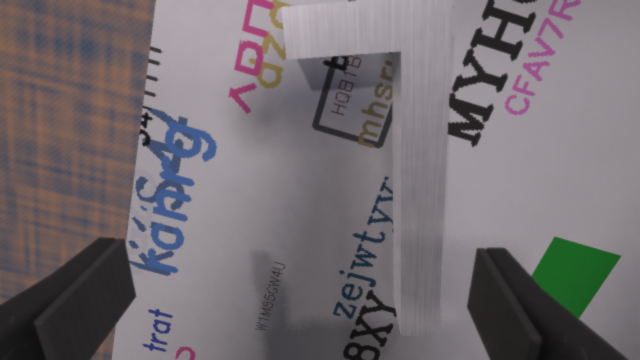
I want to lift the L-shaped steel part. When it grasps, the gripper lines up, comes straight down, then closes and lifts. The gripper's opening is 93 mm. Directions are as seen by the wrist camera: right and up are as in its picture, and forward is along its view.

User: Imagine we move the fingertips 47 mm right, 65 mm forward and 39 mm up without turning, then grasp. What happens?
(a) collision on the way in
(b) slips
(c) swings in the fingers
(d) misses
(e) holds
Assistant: e

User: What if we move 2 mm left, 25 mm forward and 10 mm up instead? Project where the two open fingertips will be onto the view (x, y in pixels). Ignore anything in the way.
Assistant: (158, 221) and (435, 228)

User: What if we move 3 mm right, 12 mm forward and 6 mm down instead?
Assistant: (158, 279) and (465, 288)

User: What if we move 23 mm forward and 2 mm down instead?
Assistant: (163, 258) and (444, 266)

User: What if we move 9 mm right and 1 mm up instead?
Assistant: (164, 263) and (504, 273)

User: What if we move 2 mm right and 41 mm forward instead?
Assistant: (186, 244) and (434, 250)

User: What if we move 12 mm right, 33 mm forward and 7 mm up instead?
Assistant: (207, 229) and (470, 235)
